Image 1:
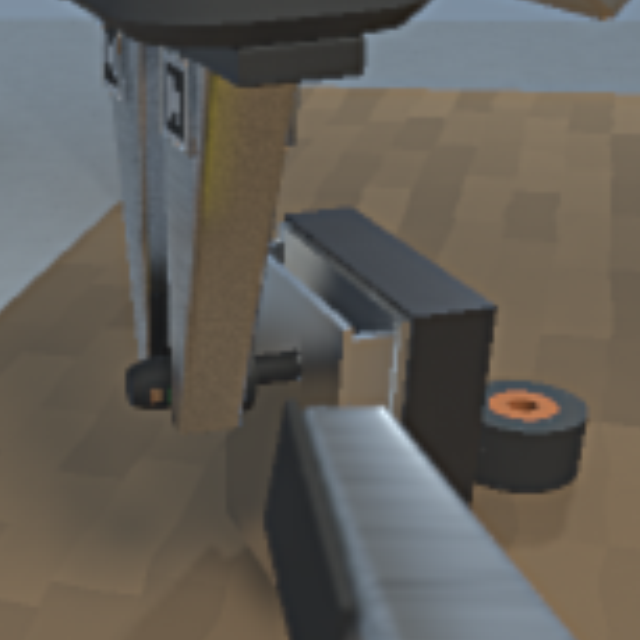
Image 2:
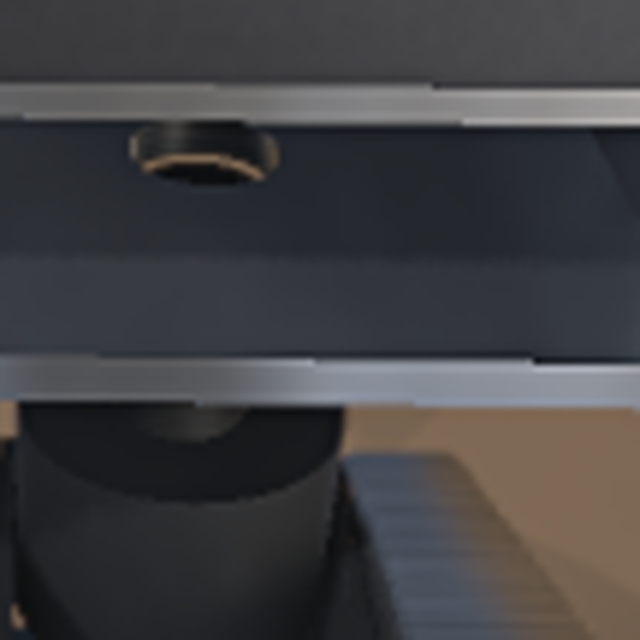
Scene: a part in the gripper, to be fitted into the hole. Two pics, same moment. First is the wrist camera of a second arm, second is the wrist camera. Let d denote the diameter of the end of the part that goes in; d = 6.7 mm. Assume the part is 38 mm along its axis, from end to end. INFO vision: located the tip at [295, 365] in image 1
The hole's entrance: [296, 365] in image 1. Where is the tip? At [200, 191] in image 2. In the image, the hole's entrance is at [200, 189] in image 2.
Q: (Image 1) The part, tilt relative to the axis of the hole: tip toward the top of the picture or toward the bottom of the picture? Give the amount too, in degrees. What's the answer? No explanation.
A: 0.1° up

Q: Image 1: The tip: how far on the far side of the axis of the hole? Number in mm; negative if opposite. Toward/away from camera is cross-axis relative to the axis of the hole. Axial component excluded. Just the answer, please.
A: 0.0
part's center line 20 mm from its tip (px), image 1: [209, 376]
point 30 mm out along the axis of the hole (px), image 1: [166, 382]
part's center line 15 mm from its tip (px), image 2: [176, 448]
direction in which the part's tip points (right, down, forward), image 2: [0.01, -0.77, -0.64]
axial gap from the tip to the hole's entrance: 0.2 mm
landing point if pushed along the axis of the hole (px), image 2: [200, 188]
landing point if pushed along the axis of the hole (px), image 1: [296, 365]

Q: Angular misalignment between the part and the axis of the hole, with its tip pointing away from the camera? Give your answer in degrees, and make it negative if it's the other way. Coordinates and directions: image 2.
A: -0.1
